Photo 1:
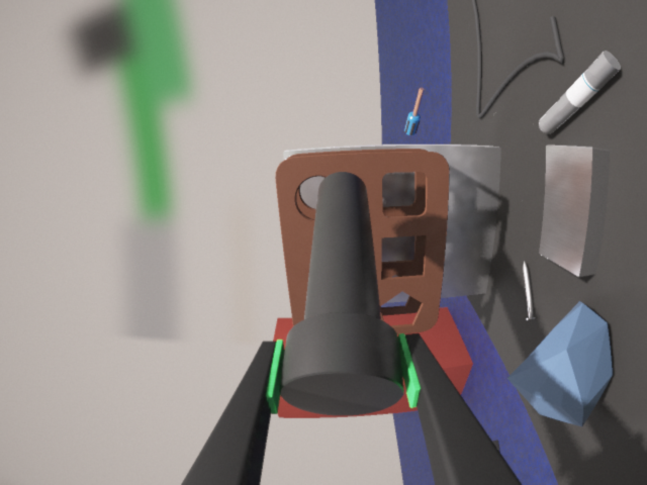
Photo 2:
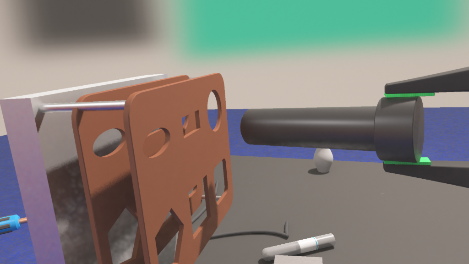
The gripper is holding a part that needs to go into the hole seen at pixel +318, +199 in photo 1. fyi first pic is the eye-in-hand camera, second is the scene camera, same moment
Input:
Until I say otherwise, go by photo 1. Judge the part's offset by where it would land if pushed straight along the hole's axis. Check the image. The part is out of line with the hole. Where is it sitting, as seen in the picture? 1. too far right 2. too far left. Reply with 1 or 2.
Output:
1
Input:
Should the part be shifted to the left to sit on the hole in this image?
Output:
Yes
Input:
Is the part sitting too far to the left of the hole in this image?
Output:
No
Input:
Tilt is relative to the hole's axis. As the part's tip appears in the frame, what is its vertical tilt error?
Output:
Tip tilted up
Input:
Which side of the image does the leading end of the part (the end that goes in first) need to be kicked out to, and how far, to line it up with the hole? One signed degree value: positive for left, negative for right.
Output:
2°
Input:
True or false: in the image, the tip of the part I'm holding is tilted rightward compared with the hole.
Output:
True
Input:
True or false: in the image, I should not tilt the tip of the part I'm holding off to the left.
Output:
False
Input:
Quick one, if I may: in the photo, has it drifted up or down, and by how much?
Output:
Up, 11.1 mm
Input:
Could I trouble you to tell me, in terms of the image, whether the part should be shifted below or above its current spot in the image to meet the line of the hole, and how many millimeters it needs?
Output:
Below, 11.1 mm
